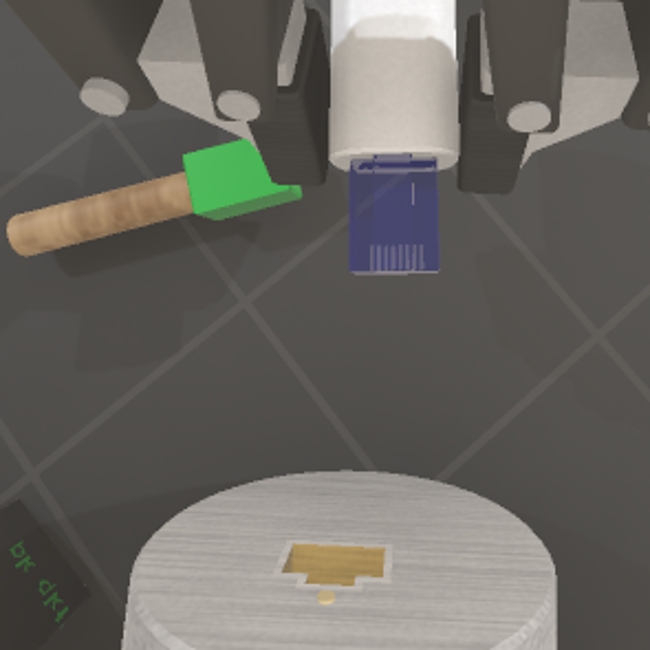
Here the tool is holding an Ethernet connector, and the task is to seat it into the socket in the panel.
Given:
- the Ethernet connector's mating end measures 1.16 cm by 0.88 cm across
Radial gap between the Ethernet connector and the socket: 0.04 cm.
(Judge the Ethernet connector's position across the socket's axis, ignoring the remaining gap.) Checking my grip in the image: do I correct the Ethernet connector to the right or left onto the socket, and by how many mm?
Left, 5.6 mm
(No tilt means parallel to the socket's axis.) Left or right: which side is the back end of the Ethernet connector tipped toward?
Left
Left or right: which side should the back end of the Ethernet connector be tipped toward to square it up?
Right
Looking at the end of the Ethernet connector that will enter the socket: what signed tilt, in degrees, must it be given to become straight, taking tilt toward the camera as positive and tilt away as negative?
-2.5°
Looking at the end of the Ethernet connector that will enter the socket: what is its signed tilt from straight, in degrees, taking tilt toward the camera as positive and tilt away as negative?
2.5°
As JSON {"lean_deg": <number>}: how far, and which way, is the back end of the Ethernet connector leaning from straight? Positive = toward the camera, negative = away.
{"lean_deg": -2.5}
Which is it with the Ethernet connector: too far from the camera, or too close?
Too close to the camera, 4.0 mm.
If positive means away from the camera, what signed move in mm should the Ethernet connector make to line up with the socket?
+4.0 mm
